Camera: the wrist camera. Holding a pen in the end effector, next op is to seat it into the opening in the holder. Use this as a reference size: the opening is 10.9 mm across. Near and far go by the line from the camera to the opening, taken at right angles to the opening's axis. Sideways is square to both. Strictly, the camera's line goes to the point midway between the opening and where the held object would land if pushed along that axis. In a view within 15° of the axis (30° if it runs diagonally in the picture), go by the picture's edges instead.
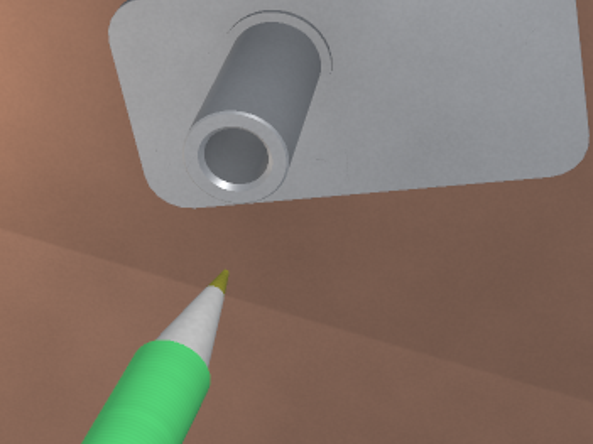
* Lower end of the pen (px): [225, 272]
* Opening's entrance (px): [235, 159]
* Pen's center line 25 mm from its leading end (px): [147, 417]
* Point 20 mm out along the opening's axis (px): [205, 230]
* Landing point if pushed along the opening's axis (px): [285, 110]

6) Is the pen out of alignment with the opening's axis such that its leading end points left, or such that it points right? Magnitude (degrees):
Right, 6°

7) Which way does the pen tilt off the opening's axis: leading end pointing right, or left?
Right

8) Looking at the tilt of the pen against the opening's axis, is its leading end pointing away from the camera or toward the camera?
Toward

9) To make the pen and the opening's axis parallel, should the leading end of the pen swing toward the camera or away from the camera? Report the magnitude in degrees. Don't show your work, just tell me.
Away, 3°

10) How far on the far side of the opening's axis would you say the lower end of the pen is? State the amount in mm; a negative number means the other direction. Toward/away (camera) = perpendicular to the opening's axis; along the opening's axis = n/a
-12.3

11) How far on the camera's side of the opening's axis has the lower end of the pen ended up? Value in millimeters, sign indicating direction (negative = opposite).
+12.3

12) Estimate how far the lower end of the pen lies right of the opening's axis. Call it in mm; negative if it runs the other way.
+4.8

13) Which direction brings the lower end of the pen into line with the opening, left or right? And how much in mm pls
Left, 4.8 mm
